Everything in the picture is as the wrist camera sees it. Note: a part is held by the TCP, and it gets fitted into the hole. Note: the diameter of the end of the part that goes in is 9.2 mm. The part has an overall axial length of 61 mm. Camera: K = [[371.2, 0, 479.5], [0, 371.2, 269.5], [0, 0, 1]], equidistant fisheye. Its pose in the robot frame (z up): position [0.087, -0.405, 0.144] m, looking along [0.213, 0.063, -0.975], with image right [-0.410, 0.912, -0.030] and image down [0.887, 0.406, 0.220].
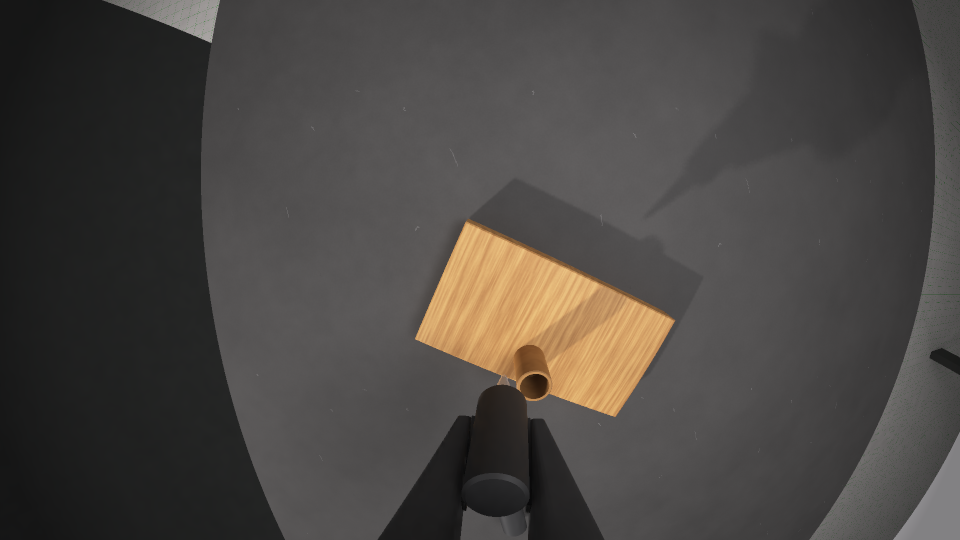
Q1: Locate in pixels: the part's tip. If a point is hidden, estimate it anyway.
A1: x=503, y=376
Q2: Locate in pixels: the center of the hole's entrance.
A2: x=534, y=386
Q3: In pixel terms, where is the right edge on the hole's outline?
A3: x=549, y=384
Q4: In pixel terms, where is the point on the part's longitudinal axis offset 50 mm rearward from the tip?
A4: x=497, y=467
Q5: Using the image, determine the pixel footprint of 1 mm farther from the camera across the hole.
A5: 2.1
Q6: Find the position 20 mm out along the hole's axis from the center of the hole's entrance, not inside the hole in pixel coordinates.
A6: x=540, y=415
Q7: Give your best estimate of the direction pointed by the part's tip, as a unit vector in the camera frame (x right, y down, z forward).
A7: [0.09, -0.22, 0.97]
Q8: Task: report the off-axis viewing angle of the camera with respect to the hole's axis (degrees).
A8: 31.4°
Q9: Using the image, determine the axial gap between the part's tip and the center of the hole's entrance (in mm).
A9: 5.8 mm
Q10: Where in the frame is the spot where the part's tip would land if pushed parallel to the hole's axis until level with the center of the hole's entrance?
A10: x=503, y=369
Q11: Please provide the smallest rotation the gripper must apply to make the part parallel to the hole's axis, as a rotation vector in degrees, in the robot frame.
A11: [-3, -1, 0]
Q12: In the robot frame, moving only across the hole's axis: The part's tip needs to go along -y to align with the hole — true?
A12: No
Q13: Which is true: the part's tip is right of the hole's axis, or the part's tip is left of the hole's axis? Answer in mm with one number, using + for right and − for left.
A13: -11.2
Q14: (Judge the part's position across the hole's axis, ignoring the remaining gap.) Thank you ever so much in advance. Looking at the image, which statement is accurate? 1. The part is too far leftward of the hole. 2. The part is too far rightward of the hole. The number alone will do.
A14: 1
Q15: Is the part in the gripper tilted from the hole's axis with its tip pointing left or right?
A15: Right
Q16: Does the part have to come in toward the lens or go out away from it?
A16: out
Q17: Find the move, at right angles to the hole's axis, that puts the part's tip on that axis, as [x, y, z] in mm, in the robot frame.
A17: [2.2, 14.8, 0.0]
